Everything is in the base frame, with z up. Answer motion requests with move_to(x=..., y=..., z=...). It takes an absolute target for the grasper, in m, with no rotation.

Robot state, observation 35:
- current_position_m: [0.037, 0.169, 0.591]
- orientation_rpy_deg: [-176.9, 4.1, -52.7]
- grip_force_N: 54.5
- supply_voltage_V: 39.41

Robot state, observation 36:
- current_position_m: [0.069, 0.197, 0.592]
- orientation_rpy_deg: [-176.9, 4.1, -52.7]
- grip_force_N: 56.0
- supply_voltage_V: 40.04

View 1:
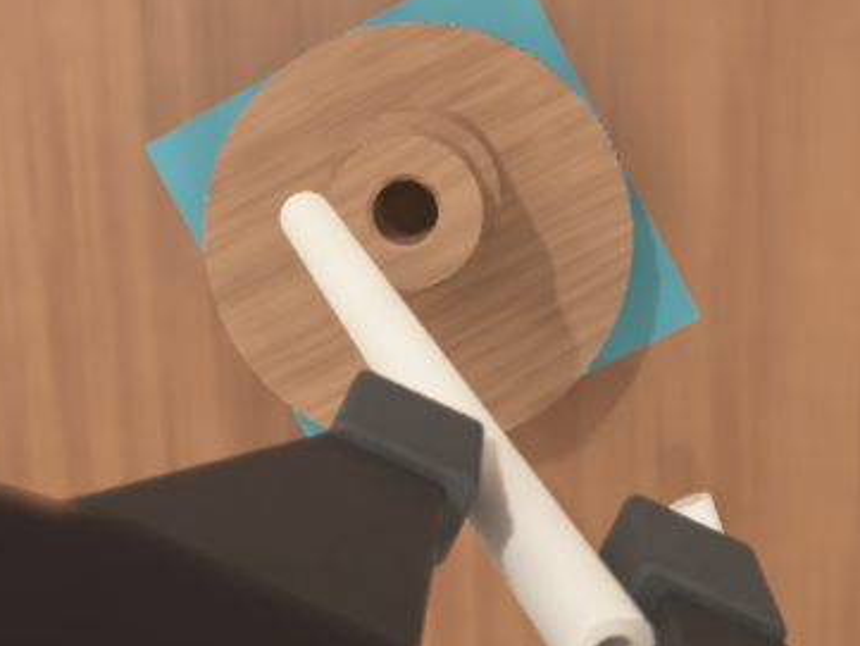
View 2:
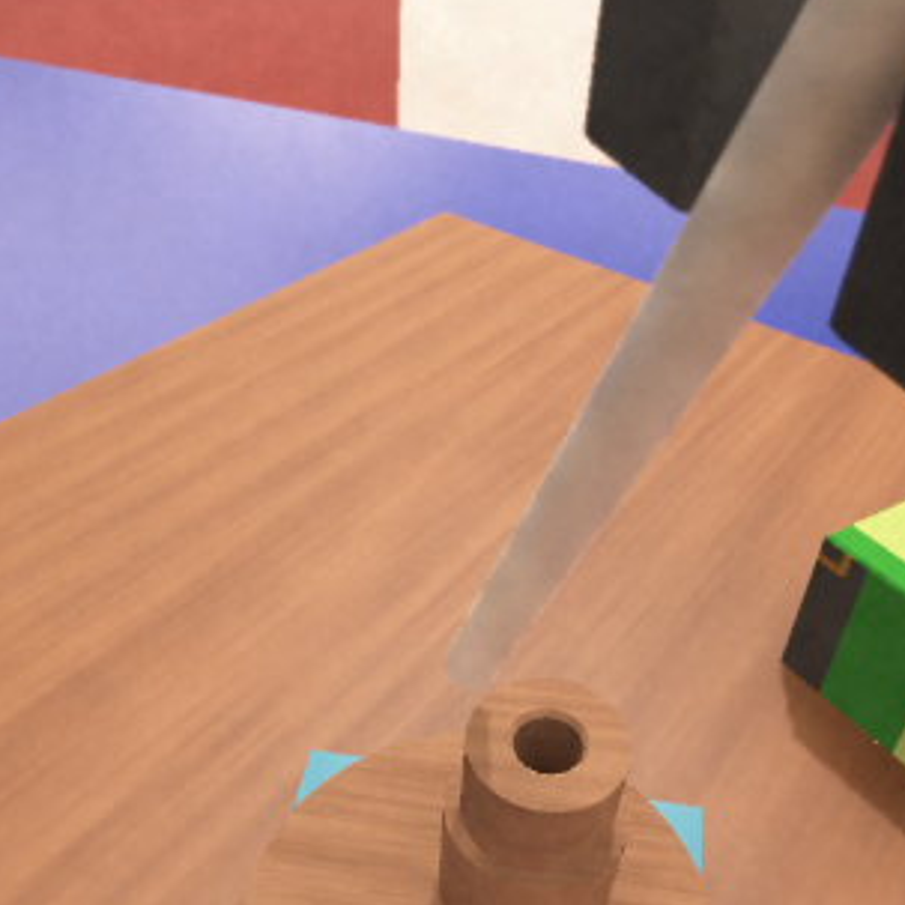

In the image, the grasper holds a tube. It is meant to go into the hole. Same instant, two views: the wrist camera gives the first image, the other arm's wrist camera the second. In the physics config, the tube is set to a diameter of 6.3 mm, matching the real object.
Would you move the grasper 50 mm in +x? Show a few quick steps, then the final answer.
Now at [0.069, 0.197, 0.592]
Move by [0.050, 0.000, 0.000]
x: 0.069 + 0.050 = 0.119
y: 0.197 + 0.000 = 0.197
z: 0.592 + 0.000 = 0.592
So: move_to(x=0.119, y=0.197, z=0.592)
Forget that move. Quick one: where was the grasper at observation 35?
[0.037, 0.169, 0.591]
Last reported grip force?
56.0 N
